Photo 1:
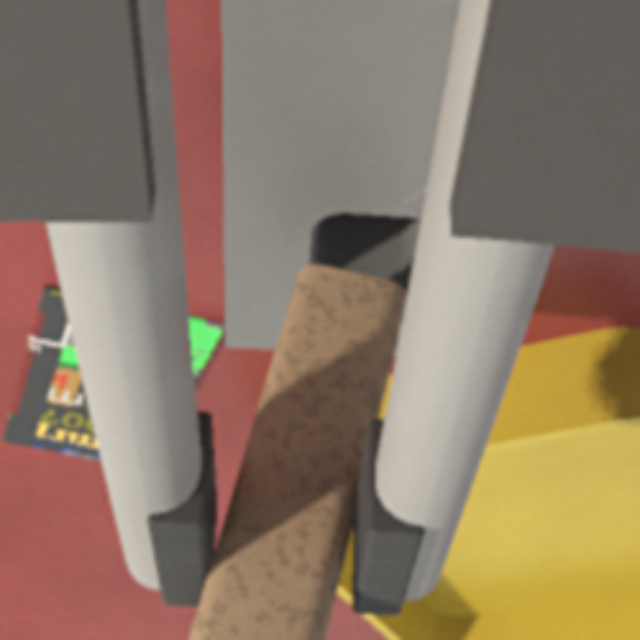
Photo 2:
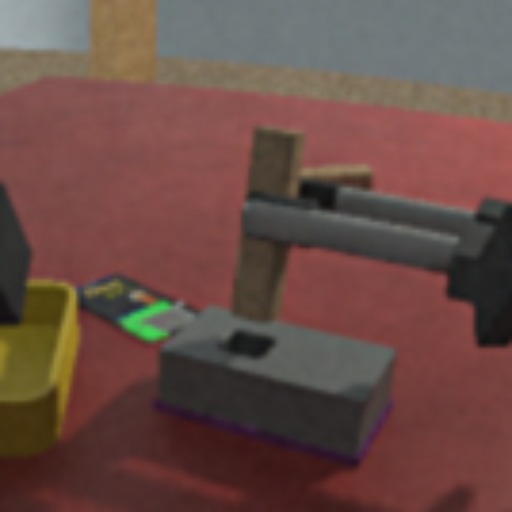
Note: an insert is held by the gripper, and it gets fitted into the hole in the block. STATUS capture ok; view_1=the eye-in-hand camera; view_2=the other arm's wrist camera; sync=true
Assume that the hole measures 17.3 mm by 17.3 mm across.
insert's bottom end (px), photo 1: [350, 303]
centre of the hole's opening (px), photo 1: [374, 257]
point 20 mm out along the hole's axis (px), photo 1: [374, 368]
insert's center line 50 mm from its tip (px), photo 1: [264, 622]
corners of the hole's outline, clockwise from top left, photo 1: [318, 215], [440, 223], [424, 296], [312, 289]
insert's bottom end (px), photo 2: [255, 315]
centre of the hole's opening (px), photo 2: [247, 343]
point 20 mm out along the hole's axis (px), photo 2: [249, 292]
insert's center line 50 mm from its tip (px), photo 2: [274, 175]
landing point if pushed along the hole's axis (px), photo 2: [253, 340]
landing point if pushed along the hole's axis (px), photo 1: [350, 251]
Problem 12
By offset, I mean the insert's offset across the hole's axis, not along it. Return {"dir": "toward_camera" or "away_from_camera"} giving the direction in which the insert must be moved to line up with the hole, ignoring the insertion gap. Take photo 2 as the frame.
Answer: {"dir": "toward_camera"}
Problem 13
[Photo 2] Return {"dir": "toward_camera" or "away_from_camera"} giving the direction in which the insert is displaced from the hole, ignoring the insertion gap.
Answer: {"dir": "away_from_camera"}
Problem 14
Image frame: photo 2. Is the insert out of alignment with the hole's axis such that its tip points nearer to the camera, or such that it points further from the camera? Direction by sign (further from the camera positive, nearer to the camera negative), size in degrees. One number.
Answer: -11
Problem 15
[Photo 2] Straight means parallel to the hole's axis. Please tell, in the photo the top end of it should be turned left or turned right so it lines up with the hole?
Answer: left
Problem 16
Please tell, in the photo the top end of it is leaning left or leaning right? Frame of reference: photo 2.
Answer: right
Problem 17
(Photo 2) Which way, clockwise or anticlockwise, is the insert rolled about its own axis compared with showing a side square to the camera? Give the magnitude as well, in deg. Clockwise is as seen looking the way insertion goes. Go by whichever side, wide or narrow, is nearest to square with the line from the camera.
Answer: Unclear from this view: probably between 42° clockwise and 0°. I'd look again from closer, or from another side.
